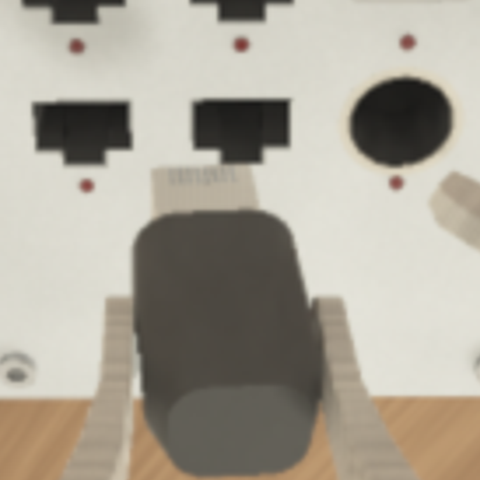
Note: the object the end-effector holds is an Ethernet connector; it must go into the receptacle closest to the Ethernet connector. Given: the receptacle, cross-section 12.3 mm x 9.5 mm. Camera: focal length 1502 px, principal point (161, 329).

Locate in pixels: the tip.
(199, 188)

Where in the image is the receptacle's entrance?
(241, 124)

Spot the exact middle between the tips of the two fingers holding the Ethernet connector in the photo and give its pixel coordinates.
(223, 315)

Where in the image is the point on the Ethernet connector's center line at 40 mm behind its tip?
(237, 416)

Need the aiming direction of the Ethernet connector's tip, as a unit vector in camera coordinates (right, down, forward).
[-0.07, -0.62, 0.78]

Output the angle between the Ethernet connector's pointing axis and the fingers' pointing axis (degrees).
10 degrees

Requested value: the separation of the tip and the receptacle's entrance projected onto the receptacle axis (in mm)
14 mm

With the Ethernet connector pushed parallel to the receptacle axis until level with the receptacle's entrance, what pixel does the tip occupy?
(200, 126)

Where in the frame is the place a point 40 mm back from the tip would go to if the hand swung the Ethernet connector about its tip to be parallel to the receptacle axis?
(197, 415)

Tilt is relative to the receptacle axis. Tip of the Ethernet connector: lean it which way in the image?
Right

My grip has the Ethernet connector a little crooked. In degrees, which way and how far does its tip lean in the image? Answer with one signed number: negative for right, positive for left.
6°

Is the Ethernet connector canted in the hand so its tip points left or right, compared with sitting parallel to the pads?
left
